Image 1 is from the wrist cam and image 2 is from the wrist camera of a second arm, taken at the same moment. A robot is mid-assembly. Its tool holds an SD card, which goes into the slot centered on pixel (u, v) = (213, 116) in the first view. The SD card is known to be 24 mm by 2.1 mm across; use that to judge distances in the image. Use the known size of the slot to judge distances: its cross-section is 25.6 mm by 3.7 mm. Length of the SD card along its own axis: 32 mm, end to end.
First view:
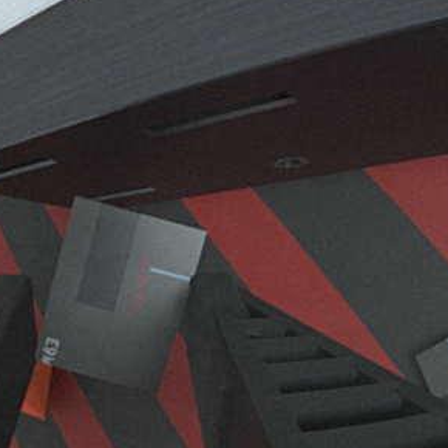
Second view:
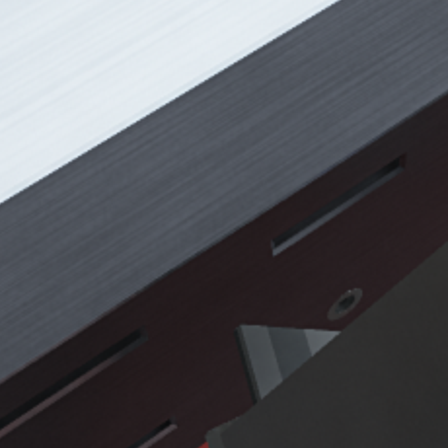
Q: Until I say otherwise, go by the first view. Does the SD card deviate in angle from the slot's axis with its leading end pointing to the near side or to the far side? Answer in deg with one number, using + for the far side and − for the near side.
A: -13
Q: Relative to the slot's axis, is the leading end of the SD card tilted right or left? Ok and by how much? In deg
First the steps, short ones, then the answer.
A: Leading end at [141, 212]
30 mm back along its center line: [98, 366]
If it were straight, that would be at [144, 383]
The difference has a component of 49.5 px left
At about 5.53 px/mm, that's 49.5 / 5.53 = 9.0 mm
Its back end leans asin(9.0 / 30) = 17° that way, so its leading end points right
Final answer: 17 deg right
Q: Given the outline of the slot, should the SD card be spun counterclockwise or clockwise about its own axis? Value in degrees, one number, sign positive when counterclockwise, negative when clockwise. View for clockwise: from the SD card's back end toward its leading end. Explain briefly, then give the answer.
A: Across its leading end, its midline runs from [76, 194] to [206, 230]
Matched to the slot, that would run from [94, 197] to [196, 230]
So it's rolled about 37° clockwise
Final answer: 37
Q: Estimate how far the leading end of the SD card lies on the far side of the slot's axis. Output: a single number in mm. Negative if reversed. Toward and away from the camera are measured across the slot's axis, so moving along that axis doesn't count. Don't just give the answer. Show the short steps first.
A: The first view: leading end at [141, 212], slot at [213, 116]
The second view: leading end at [299, 331], slot at [340, 203]
Let g be the gap along the axis, d the offset away from the first view's camera, and s the offset to the right in the first view
s ≈ -12.7 mm
In the first view it looks 16.0 mm out along the axis: 0.94 g + 0.35 d + 0.03 s = 16.0
In the second view it looks -18.0 mm across the axis (right is positive): -0.79 d + 0.62 s = -18.0
Solving: g = 12.7 mm, d = 12.8 mm
Final answer: 12.8
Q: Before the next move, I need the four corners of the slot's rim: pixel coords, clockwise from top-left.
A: [141, 130], [284, 93], [292, 101], [154, 135]
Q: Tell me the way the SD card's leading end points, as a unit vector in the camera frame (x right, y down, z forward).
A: [0.26, -0.96, -0.06]
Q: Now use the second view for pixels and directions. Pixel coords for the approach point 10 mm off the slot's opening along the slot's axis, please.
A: [378, 246]
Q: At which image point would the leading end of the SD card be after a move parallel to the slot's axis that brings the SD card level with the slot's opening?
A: [252, 275]
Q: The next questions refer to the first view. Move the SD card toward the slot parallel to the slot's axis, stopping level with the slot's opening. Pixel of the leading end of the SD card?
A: [139, 144]
